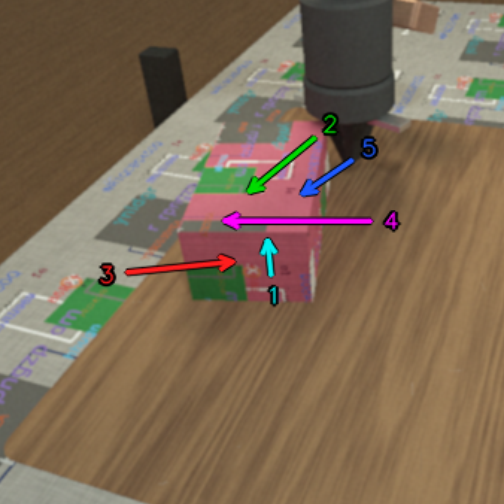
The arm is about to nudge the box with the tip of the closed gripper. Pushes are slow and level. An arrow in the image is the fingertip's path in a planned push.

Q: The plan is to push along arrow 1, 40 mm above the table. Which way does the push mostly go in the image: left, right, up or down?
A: up

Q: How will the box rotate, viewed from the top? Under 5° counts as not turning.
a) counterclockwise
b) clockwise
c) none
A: c
